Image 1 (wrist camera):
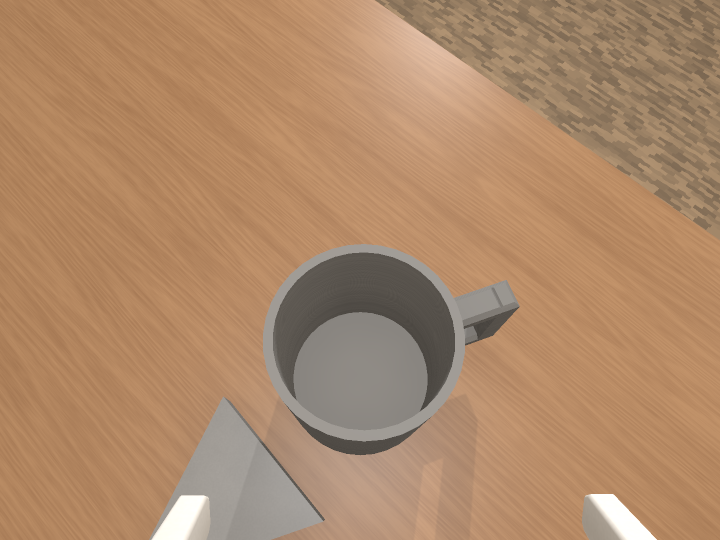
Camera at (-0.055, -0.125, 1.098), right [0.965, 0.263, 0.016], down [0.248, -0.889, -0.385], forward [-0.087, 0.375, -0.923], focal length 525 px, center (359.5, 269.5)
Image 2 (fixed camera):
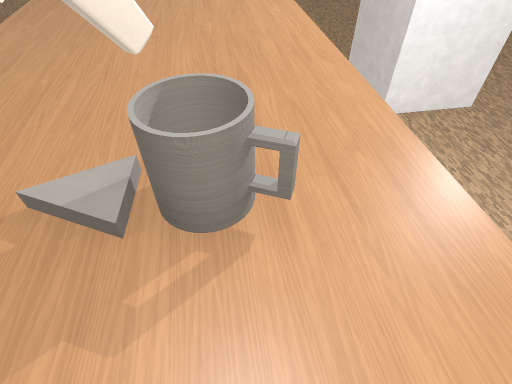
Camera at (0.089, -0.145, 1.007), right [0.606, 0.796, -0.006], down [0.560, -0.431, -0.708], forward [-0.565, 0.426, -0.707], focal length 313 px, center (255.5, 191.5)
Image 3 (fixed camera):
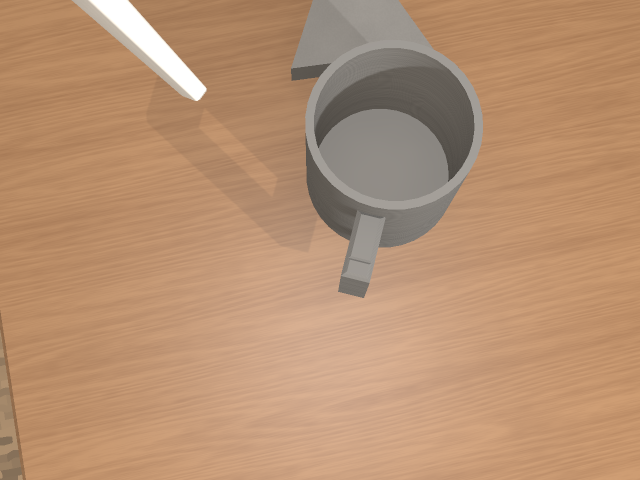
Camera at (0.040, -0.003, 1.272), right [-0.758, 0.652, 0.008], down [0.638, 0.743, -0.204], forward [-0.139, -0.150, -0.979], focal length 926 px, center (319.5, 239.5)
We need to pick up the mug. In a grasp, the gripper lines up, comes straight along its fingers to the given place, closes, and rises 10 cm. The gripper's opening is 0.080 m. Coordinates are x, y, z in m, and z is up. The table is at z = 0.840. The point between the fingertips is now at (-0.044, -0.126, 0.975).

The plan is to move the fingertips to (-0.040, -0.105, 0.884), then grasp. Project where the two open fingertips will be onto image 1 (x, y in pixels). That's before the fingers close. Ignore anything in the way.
(298, 448) and (504, 447)

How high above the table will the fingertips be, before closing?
0.044 m

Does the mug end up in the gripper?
No.

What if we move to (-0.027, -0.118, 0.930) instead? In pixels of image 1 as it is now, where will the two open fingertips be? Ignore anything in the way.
(314, 494) and (584, 493)
